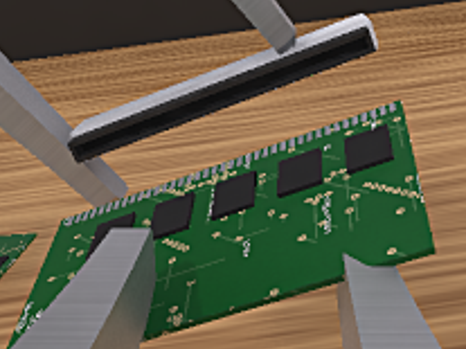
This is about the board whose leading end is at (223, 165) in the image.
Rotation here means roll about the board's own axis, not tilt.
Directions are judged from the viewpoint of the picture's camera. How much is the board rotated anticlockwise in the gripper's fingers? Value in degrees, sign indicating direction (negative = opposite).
22
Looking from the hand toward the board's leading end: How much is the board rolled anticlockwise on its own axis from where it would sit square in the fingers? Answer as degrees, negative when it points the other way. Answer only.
22
